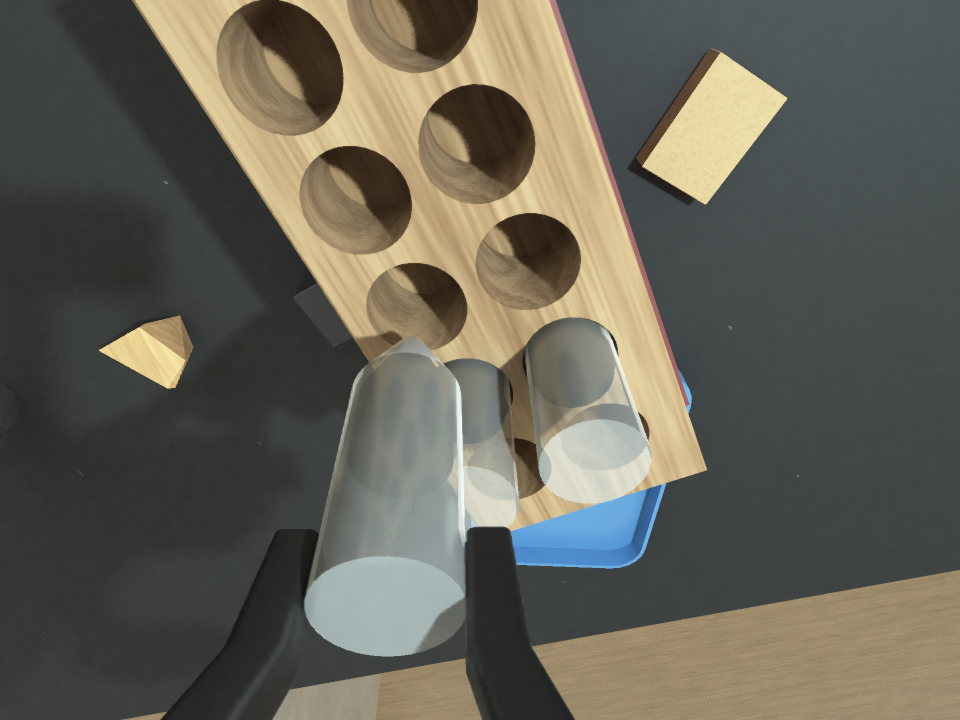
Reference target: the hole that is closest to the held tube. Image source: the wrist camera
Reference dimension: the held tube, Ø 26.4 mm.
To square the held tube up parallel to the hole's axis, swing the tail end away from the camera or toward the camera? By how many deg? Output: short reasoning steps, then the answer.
If it were straight, the held tube would be seen about 32° from end-on
It's seen about 32° from end-on
Its tail end leans 32 - 32 = 0°
Final answer: 0°
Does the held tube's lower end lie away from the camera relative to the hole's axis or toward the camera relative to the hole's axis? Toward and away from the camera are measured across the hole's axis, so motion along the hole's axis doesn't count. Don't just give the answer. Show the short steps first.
Tip at (411, 346), hole at (417, 309)
Gap along the axis ≈ 9.1 mm
Pushed straight in, it lands at (414, 329)
Its miss has a component of 20.7 px away from the camera
Scale that way ≈ 3.08 px/mm
Offset = 20.7 / 3.08 = 6.7 mm
Final answer: away
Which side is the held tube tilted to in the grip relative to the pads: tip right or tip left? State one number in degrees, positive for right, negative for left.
-2
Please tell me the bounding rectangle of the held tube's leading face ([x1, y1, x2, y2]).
[399, 336, 423, 356]
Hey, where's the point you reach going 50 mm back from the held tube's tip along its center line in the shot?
(399, 474)
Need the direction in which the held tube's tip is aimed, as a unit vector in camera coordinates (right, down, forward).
[-0.04, -0.55, 0.84]
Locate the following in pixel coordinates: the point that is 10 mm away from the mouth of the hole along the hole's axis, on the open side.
(414, 327)
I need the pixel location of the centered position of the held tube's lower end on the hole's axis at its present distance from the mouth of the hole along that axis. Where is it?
(414, 325)
